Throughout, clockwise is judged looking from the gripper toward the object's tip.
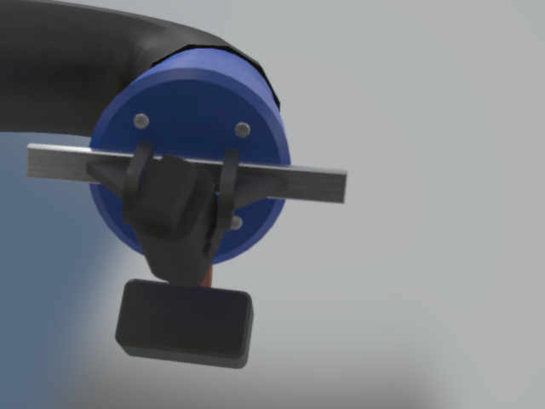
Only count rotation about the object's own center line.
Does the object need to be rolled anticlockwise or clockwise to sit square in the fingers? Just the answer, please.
Clockwise
